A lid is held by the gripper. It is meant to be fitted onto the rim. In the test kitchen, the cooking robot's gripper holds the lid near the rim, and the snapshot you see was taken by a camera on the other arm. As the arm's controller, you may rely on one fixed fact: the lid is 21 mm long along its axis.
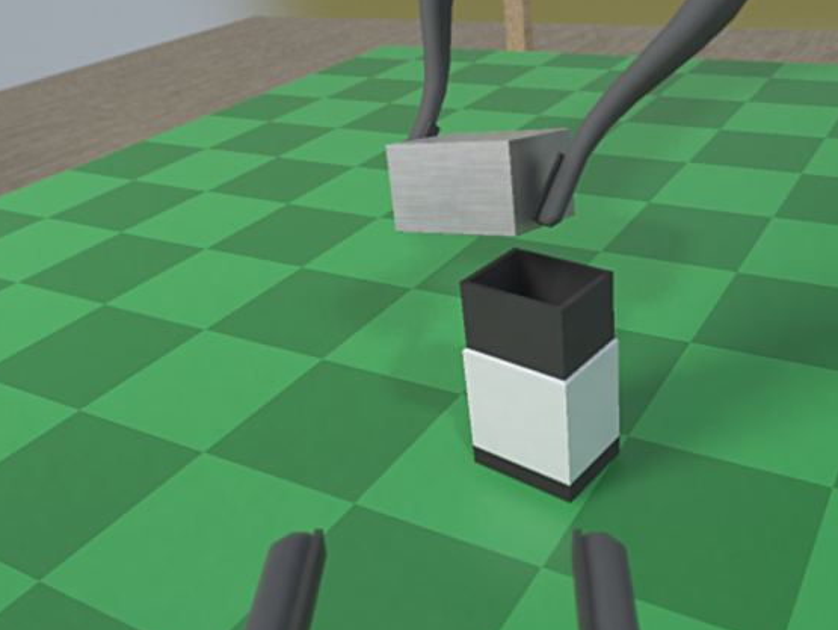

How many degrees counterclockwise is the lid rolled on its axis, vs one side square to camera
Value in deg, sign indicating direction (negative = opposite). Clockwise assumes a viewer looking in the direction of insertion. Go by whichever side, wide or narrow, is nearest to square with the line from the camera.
-35.5
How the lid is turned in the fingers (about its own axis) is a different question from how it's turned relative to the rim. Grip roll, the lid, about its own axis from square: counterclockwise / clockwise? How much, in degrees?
2.9 deg counterclockwise
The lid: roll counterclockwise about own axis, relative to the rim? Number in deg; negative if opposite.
+4.6
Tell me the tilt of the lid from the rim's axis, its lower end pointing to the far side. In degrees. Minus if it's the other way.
-13.4
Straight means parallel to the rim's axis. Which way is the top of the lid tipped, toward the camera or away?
away
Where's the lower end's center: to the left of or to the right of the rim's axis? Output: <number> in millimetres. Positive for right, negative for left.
-12
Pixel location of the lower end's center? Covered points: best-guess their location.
(486, 223)
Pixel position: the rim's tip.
(536, 276)
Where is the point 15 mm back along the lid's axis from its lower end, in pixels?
(480, 163)
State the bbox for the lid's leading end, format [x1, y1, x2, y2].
[396, 213, 575, 237]
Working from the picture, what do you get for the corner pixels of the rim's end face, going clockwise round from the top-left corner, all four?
(458, 281), (514, 247), (613, 271), (561, 311)
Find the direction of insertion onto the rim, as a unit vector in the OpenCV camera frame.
[0.08, 0.86, 0.51]
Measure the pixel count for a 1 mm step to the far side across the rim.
1.7
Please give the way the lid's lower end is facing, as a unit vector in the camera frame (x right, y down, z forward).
[0.08, 0.95, 0.30]
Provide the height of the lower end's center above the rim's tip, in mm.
17
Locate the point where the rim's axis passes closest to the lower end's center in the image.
(532, 217)
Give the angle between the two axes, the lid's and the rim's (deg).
13.4
